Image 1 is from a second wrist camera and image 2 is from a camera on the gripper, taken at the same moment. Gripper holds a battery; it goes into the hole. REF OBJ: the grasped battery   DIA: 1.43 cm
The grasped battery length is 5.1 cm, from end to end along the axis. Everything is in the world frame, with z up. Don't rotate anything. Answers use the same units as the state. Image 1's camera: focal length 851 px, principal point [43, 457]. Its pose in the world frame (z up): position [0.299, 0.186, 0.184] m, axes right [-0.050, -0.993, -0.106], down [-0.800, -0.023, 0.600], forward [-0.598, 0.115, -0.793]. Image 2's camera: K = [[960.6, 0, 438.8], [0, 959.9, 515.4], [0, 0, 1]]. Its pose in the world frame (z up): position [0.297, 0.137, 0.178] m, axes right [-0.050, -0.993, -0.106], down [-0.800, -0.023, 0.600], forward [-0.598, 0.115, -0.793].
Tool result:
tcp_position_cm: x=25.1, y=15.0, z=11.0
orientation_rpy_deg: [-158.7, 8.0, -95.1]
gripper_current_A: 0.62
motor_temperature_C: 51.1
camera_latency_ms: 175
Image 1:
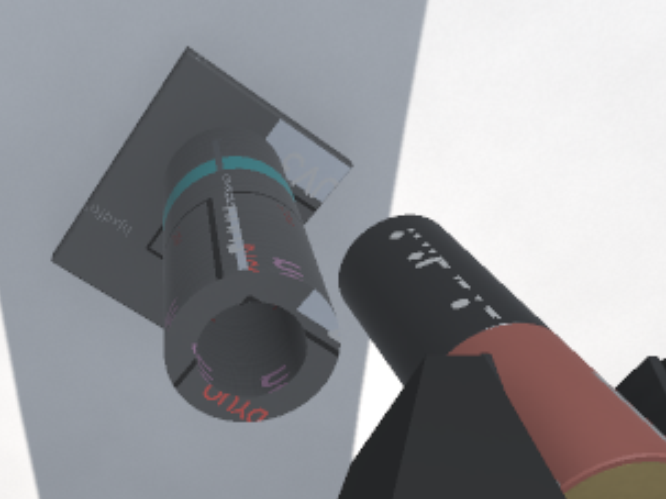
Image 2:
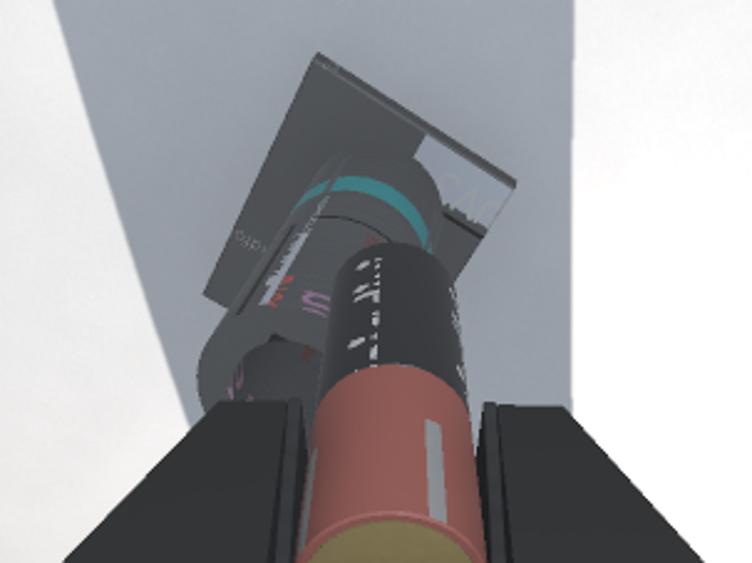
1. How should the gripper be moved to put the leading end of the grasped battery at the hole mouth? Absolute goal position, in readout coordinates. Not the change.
x=23.5, y=16.6, z=10.3
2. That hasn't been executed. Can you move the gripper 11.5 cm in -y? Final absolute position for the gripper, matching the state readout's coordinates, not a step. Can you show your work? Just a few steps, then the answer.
Now at x=25.1, y=15.0, z=11.0
Move by x=0.0, y=-11.5, z=0.0
x: 25.1 + 0.0 = 25.1
y: 15.0 - 11.5 = 3.5
z: 11.0 + 0.0 = 11.0
Answer: x=25.1, y=3.5, z=11.0
